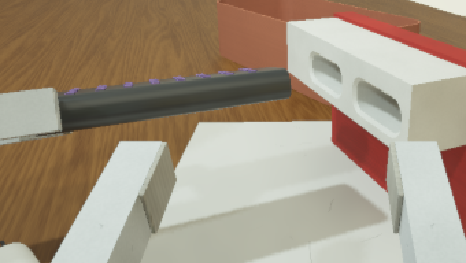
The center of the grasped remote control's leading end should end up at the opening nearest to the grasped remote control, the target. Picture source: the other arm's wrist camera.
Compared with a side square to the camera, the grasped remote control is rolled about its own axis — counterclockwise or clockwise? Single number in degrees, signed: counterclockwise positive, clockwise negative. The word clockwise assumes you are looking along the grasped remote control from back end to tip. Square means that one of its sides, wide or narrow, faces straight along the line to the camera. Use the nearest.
-6
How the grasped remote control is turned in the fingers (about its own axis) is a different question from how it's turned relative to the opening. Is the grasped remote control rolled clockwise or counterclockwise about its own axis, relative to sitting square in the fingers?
Clockwise
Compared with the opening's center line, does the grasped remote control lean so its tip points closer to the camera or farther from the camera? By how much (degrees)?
2 degrees closer
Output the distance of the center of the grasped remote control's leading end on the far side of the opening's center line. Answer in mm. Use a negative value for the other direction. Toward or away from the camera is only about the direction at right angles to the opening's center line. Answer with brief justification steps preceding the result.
Tip at (279, 81), opening at (324, 73)
Gap along the axis ≈ 29.8 mm
Pushed straight in, it lands at (326, 74)
Its miss has a component of 2.0 px closer to the camera
Scale that way ≈ 0.72 px/mm
Offset = 2.0 / 0.72 = 2.8 mm
Answer: -2.8
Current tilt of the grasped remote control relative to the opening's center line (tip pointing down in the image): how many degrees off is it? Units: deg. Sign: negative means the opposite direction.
1
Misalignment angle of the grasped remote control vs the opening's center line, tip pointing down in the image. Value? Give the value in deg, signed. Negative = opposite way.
1
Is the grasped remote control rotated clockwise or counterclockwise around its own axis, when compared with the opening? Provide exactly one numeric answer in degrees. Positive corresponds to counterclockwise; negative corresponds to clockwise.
15
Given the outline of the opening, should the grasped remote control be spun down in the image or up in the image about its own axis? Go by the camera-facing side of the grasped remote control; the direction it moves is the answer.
Down
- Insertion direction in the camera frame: [0.89, -0.13, 0.44]
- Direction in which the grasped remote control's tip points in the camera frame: [0.91, -0.12, 0.41]
